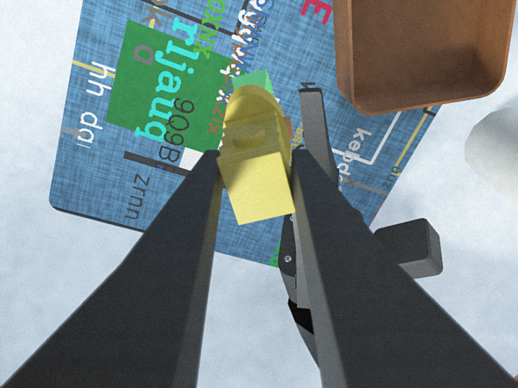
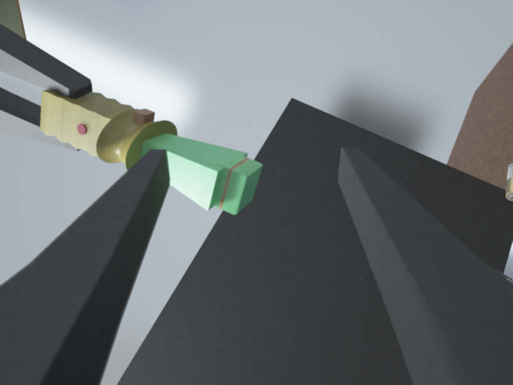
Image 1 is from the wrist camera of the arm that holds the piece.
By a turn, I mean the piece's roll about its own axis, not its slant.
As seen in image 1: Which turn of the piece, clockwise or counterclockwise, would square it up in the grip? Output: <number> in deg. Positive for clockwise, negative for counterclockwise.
14.3
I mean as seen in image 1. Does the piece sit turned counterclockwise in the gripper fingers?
Yes
